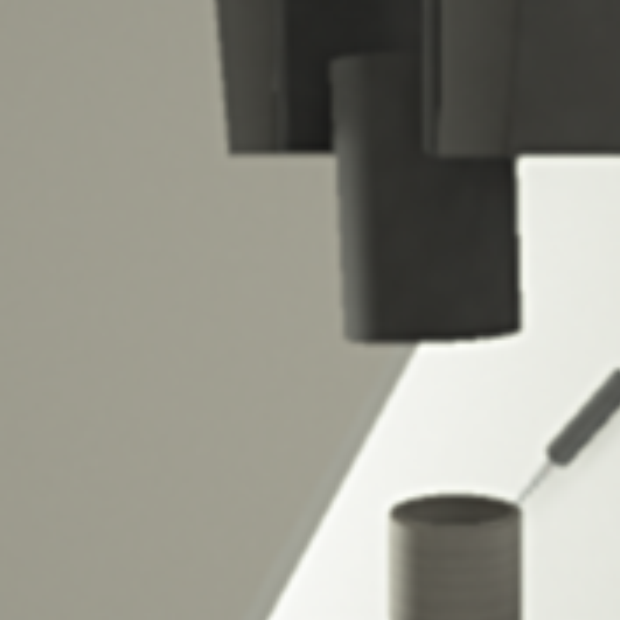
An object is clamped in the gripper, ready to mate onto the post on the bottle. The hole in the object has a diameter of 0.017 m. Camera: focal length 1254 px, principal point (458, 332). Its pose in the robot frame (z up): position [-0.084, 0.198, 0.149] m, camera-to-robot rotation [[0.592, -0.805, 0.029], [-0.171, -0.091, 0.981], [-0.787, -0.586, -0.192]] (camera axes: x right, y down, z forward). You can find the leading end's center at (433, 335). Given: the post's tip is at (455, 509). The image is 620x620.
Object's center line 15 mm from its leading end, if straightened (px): (433, 197)
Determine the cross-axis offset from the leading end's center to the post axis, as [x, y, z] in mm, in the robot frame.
[2.5, 7.0, -2.7]
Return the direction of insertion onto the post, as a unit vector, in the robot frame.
[-0.79, 0.05, -0.61]
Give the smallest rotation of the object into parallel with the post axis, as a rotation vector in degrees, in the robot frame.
[1, 2, -2]
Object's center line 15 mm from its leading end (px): (428, 197)
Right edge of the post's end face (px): (524, 509)
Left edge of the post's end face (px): (387, 509)
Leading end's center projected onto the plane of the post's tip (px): (434, 528)
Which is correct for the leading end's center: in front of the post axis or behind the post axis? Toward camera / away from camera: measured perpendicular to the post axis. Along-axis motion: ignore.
In front
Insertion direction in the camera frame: [0.00, 0.99, 0.14]
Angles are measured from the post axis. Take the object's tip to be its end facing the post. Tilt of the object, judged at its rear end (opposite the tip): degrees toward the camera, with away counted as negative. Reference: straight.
-2°
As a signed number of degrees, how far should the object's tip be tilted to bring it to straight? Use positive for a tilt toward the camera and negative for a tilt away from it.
-2°
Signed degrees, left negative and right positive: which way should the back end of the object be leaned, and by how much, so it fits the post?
+2°
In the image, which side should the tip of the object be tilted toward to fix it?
Left
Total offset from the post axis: 8 mm
